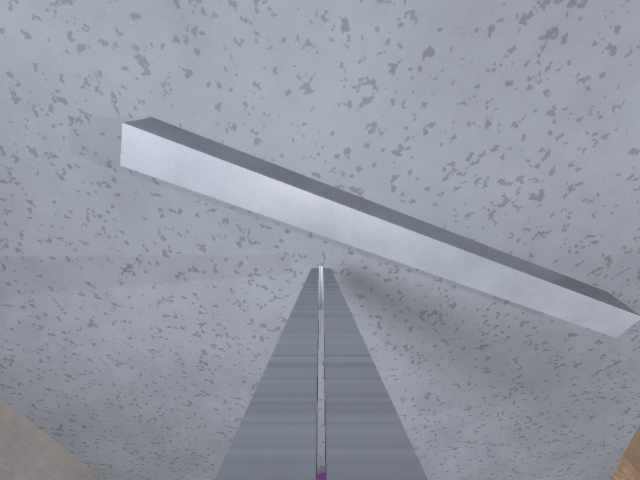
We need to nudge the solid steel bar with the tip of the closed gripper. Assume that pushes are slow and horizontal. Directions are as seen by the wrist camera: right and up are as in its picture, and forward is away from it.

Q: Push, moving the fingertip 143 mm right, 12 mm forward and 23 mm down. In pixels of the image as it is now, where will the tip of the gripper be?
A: (571, 313)

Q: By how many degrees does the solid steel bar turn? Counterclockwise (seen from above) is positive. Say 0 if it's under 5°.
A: 0
